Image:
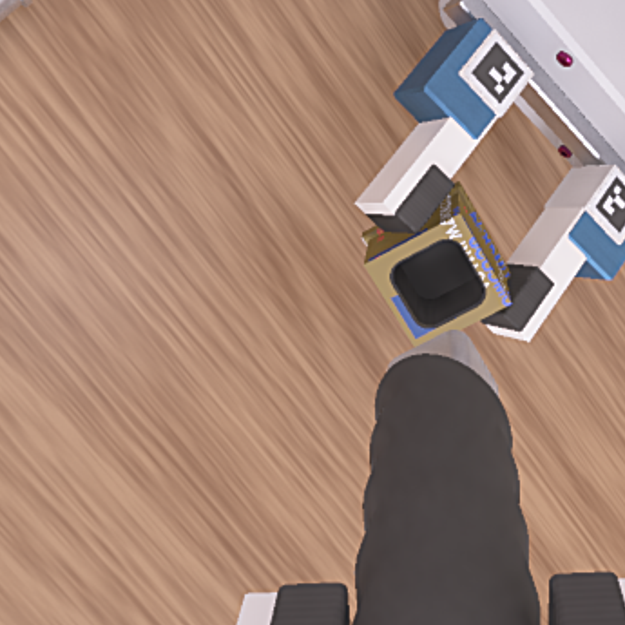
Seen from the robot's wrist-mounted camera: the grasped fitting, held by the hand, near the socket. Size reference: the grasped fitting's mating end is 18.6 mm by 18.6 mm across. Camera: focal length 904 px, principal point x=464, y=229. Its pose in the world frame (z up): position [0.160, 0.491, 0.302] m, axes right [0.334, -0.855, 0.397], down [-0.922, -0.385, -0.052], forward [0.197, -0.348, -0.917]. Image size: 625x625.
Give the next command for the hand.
It's lined up and straight, so slide it straight in.
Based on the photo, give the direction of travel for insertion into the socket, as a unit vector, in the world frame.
[0.45, -0.18, -0.87]
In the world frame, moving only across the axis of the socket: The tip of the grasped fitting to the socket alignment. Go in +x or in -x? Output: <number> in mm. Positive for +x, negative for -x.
-0.2
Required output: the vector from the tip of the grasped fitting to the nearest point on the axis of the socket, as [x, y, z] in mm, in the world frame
[-0.2, 0.2, -0.1]
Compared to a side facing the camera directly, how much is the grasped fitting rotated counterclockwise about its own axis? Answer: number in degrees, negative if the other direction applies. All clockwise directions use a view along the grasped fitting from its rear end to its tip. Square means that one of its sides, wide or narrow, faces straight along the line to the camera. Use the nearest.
27.3
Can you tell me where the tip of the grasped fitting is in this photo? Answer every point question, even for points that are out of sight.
x=442, y=378
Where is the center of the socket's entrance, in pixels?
x=438, y=284
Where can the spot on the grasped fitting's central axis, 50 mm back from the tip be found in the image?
x=447, y=531
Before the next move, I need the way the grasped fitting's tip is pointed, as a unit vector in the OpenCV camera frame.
[-0.04, -0.30, 0.95]
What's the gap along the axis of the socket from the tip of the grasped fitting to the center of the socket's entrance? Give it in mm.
53.5 mm
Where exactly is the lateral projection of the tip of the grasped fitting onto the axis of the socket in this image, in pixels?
x=441, y=379
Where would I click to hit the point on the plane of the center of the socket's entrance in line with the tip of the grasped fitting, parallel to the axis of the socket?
x=439, y=284
